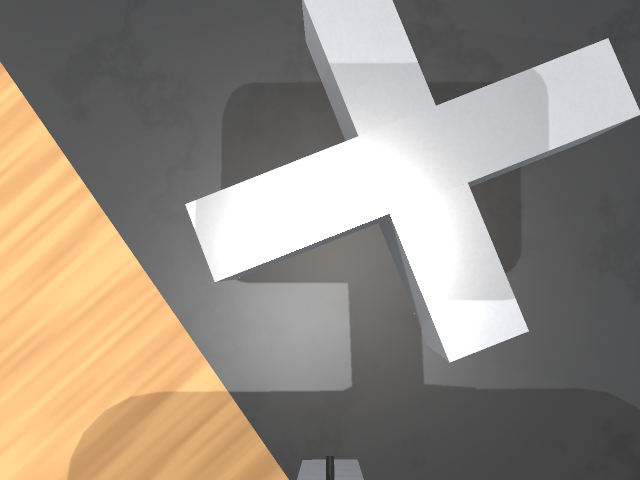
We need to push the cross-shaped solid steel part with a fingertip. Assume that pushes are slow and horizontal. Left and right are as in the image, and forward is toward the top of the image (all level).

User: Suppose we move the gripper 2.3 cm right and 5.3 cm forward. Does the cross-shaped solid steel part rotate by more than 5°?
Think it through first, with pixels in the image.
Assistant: The push goes from (330, 477) to (435, 228).
In the image, it goes mostly up.
The center of mass is at (404, 169). Projected to the push's height, it's at (409, 163).
The push's line passes right of the center of mass.
Pushing up, right of the center of mass, turns it counterclockwise.
Answer: Yes.

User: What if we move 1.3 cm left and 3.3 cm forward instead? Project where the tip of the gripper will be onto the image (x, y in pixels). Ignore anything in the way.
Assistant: (271, 319)
